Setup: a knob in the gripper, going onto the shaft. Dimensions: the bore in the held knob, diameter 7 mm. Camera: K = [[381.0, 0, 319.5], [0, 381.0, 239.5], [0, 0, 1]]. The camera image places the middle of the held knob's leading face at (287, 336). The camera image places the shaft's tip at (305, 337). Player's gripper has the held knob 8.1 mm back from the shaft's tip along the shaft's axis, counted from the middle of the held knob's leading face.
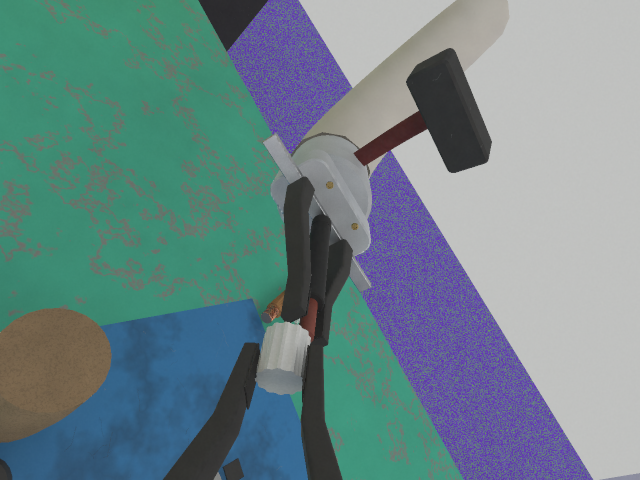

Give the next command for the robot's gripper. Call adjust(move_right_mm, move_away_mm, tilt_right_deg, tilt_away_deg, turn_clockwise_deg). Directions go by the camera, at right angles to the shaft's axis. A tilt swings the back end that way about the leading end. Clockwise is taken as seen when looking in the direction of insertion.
adjust(6.7, 6.0, -1, -15, 0)
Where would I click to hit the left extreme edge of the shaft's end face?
(297, 335)
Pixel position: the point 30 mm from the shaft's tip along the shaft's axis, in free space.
(296, 399)
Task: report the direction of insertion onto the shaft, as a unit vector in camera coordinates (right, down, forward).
[0.06, -0.44, 0.90]
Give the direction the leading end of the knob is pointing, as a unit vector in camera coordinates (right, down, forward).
[0.09, -0.65, 0.76]
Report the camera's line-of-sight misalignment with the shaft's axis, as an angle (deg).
41°
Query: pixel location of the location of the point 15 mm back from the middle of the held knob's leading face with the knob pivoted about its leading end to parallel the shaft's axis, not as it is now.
(281, 366)
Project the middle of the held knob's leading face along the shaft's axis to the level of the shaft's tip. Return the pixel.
(290, 322)
